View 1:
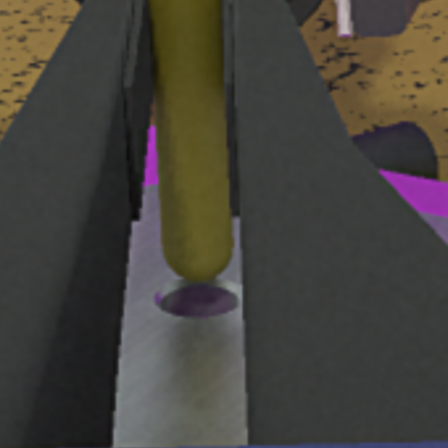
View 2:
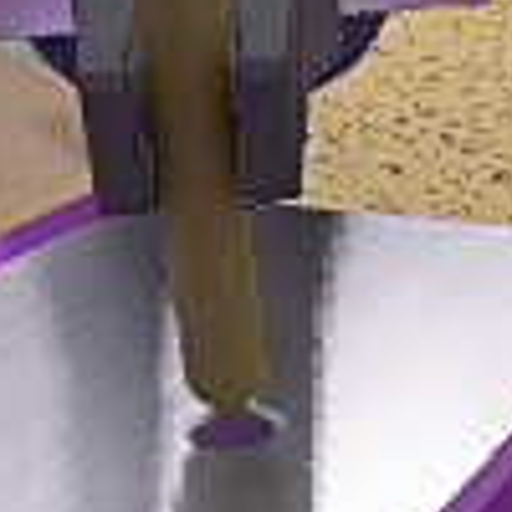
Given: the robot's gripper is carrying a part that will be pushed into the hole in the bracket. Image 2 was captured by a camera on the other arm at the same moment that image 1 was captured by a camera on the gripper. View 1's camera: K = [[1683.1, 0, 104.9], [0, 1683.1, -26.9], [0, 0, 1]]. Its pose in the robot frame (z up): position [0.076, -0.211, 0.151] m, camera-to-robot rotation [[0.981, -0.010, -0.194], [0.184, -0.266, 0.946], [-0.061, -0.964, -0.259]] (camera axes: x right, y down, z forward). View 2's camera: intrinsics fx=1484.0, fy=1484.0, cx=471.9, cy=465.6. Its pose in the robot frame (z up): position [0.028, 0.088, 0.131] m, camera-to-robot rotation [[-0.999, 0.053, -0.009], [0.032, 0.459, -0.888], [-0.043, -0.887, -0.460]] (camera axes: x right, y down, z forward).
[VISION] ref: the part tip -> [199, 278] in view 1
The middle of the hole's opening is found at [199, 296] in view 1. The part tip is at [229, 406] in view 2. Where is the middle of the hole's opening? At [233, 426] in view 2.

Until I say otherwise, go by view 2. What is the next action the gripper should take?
It's lined up and straight, so push it straight in.
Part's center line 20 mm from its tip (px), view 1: [190, 104]
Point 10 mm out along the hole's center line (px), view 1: [195, 211]
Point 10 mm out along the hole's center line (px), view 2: [220, 332]
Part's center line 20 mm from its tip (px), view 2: [203, 208]
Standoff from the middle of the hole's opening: 2.2 mm
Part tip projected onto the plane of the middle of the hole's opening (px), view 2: [231, 426]
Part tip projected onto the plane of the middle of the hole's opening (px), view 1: [200, 296]
